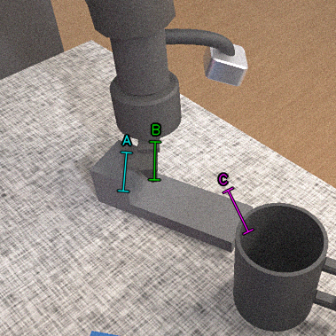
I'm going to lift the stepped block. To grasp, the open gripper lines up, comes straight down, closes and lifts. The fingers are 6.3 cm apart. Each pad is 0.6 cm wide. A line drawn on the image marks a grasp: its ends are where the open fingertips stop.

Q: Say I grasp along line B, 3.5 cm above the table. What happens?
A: It slips out as the fingers close.
